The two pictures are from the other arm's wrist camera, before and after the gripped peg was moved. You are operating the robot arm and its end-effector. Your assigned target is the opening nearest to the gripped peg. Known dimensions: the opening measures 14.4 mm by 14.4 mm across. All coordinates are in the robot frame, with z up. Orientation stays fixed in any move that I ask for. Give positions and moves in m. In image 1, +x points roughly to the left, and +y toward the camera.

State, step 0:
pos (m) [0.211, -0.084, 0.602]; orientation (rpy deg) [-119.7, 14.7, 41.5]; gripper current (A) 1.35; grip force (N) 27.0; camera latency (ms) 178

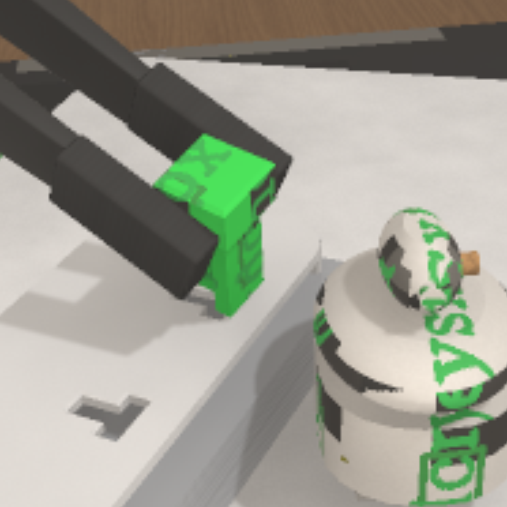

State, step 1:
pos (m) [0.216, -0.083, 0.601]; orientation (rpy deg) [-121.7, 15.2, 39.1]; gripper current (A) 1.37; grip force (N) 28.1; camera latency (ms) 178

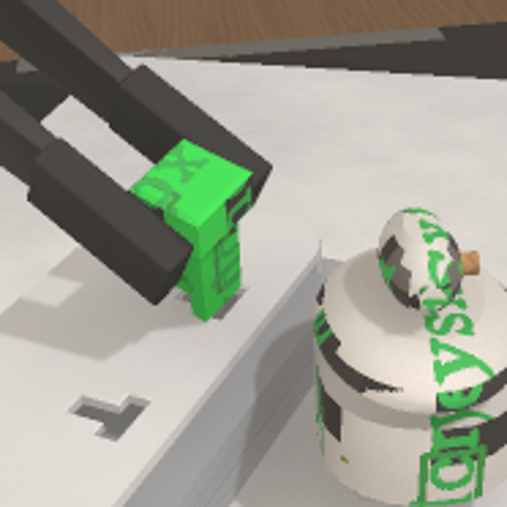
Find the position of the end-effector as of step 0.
[0.211, -0.084, 0.602]
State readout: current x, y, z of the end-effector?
[0.216, -0.083, 0.601]
